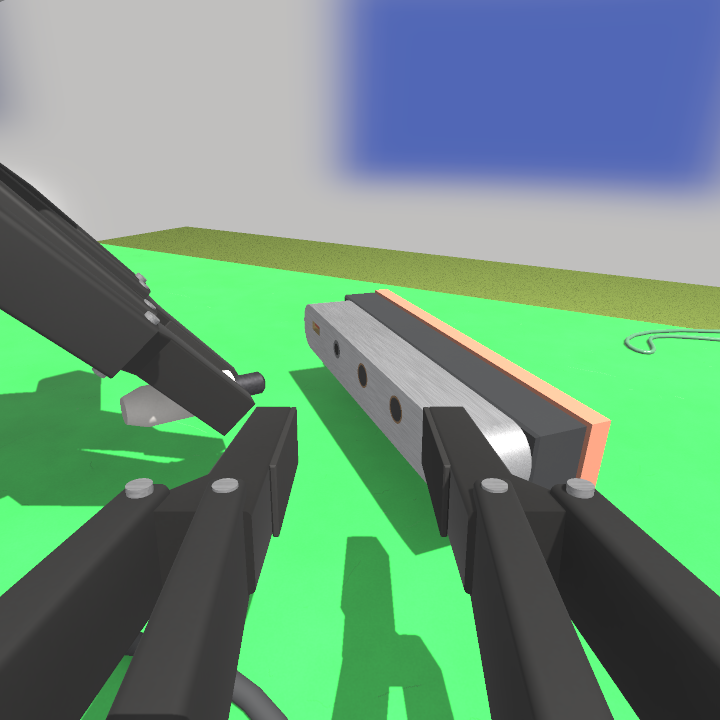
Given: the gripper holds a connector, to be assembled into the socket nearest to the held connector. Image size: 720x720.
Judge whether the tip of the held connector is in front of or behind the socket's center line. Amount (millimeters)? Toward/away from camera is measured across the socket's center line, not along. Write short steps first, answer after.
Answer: Leading end at (262, 381), socket at (362, 375)
Gap along the axis ≈ 43.6 mm
Pushed straight in, it lands at (359, 368)
Its miss has a component of 2.1 px away from the viewer
Scale that way ≈ 0.8 px/mm
Offset = 2.1 / 0.8 = 2.6 mm
=> 2.6 mm behind
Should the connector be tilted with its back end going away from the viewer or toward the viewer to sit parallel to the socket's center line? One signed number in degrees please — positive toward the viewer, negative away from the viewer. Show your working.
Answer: If it were straight, the connector would be seen about 80° from end-on
It's seen about 67° from end-on
Its back end leans 80 - 67 = 13° toward the viewer, so its leading end points away from the viewer
=> -13
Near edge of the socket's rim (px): (366, 375)
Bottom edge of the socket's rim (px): (363, 386)
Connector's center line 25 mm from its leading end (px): (203, 394)
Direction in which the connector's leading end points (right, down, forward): [0.81, -0.17, 0.56]
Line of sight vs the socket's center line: 69°
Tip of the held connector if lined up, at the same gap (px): (264, 389)
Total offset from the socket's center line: 4.3 mm
